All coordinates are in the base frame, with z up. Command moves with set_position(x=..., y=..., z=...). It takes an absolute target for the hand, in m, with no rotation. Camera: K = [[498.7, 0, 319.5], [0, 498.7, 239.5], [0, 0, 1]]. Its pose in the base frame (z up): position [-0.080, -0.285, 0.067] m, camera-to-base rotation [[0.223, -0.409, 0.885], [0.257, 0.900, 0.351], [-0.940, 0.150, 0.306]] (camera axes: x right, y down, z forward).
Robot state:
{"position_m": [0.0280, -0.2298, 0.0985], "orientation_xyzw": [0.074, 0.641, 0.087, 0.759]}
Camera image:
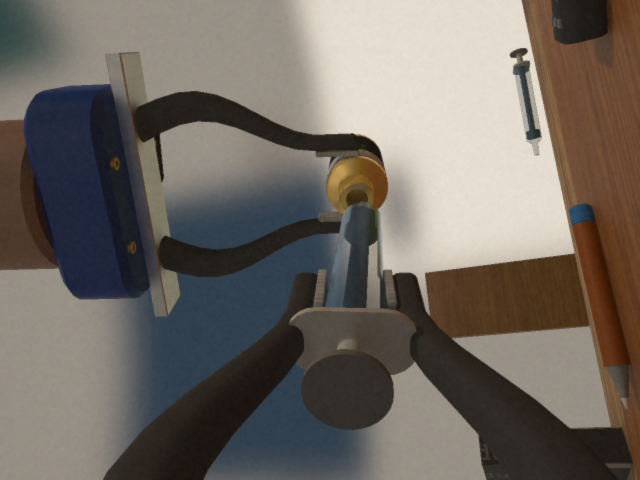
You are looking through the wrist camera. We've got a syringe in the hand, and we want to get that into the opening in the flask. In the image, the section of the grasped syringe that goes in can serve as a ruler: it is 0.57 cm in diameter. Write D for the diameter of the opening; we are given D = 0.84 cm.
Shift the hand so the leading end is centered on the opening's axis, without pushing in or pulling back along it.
set_position(x=0.0276, y=-0.2301, z=0.1006)
